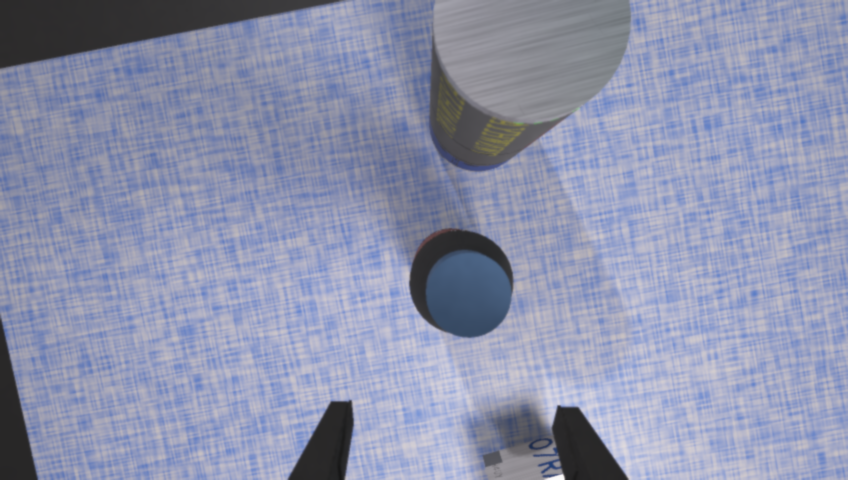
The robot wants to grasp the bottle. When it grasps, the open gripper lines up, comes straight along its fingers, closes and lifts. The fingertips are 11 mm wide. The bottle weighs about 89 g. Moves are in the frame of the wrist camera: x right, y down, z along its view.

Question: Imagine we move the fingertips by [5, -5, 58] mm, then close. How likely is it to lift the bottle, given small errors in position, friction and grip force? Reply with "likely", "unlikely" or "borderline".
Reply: unlikely
